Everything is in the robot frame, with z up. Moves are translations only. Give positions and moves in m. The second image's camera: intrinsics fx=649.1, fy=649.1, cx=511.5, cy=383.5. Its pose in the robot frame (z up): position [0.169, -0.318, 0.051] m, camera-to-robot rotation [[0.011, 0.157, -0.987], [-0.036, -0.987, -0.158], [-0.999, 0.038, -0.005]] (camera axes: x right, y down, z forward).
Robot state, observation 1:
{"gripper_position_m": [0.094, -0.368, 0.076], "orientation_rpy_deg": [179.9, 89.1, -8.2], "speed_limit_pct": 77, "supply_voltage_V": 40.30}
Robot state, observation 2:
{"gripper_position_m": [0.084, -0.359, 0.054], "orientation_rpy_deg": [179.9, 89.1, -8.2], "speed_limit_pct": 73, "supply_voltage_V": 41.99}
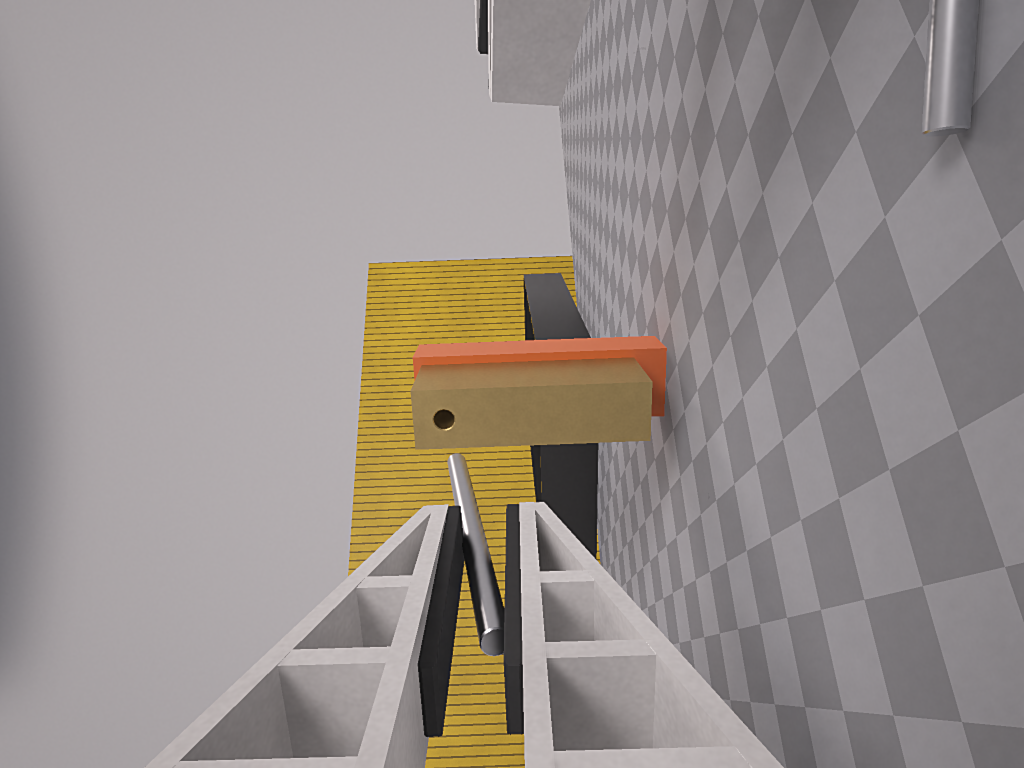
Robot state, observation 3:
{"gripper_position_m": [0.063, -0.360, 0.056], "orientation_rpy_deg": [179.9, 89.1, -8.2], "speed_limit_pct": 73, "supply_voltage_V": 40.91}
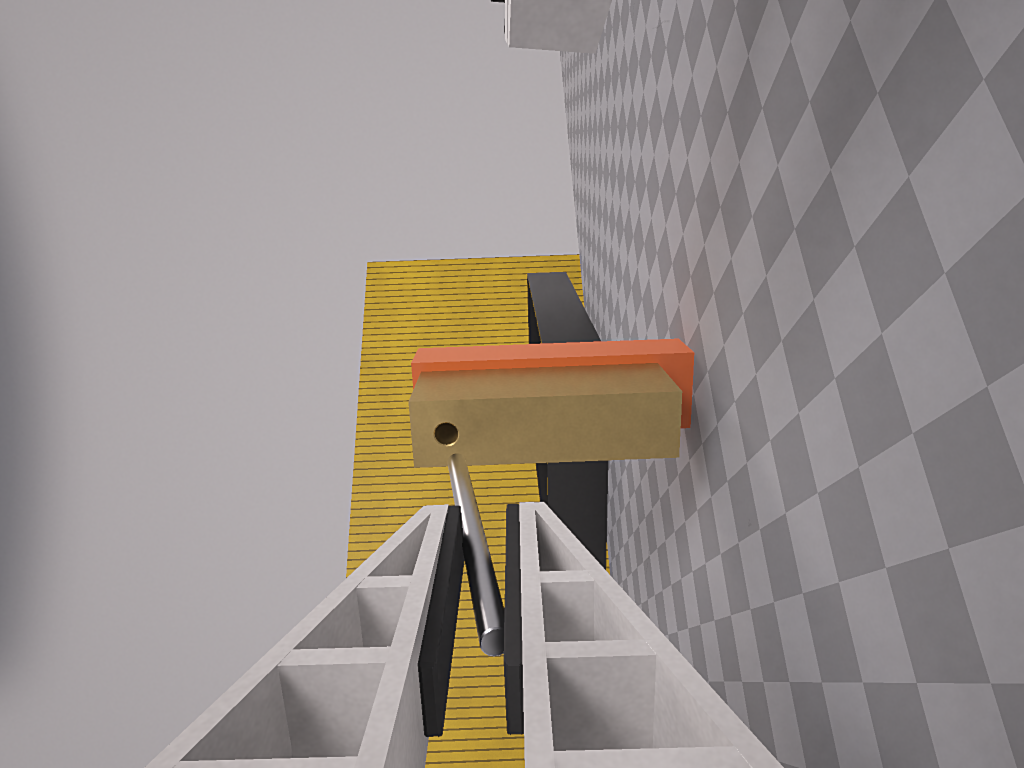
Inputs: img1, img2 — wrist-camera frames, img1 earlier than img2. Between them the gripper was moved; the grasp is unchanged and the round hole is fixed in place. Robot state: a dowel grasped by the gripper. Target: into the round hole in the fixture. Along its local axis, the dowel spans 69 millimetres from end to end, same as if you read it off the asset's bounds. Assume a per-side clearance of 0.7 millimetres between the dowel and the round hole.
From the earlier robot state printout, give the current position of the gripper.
[0.063, -0.360, 0.056]
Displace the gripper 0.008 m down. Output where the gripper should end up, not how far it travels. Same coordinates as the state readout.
[0.063, -0.360, 0.048]
